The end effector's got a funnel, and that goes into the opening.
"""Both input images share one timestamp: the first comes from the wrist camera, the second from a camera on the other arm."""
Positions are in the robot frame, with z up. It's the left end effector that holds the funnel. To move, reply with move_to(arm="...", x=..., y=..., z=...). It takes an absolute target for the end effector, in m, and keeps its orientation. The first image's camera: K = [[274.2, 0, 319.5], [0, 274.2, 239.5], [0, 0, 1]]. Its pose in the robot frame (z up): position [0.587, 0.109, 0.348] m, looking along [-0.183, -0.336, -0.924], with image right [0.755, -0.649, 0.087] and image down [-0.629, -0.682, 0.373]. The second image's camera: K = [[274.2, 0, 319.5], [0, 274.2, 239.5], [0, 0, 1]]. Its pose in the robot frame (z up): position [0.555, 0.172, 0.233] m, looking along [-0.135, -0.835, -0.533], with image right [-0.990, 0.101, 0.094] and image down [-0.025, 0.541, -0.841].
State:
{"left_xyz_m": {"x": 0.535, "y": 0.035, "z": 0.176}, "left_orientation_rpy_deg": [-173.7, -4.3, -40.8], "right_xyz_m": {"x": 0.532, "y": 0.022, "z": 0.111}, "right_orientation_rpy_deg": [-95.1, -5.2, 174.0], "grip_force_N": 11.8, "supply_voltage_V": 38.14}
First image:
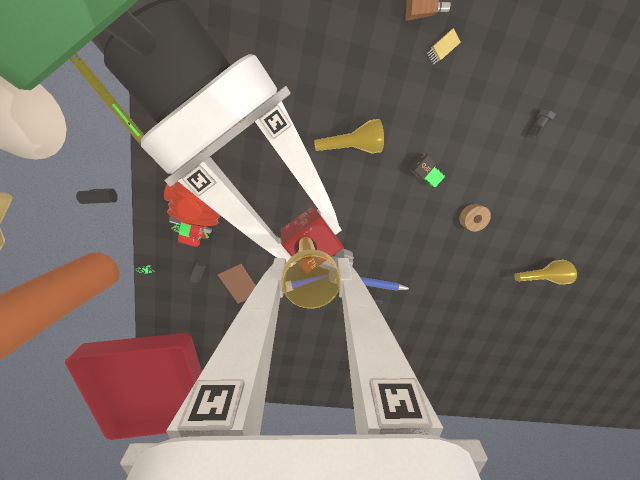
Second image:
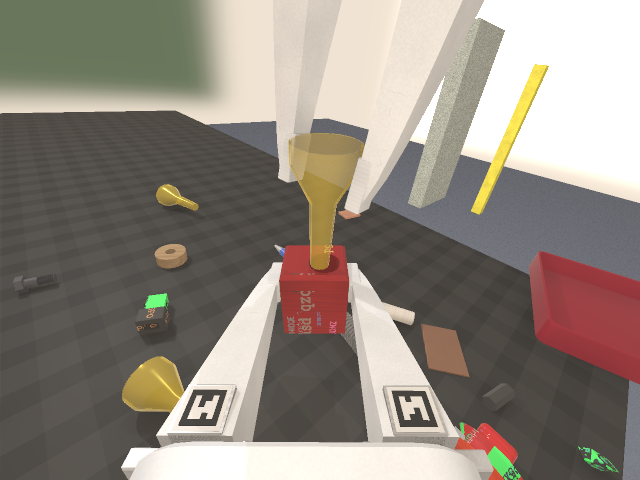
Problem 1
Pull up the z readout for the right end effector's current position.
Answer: 0.111 m
